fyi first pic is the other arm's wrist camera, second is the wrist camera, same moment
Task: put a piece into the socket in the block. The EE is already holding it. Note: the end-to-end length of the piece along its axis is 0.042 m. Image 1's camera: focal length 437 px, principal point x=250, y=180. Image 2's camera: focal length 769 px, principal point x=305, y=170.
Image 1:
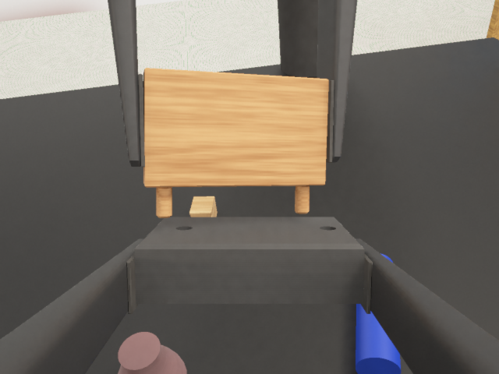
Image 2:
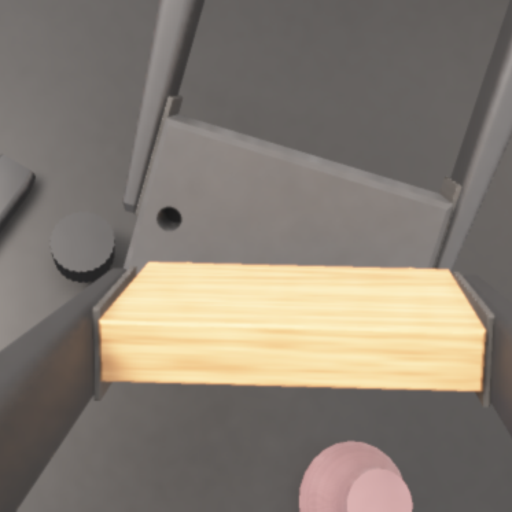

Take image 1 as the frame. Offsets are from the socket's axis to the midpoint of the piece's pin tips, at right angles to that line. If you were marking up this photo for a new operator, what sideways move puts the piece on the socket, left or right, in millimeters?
Right, 6.1 mm
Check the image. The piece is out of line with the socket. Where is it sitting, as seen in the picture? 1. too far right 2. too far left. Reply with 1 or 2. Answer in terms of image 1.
2
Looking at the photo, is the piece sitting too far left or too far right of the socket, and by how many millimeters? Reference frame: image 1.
Too far left, 6.1 mm
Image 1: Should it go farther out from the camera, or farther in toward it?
Farther in toward the camera, 2.7 mm.
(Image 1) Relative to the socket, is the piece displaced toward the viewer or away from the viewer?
Away from the viewer
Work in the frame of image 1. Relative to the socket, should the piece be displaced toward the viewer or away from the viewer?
Toward the viewer
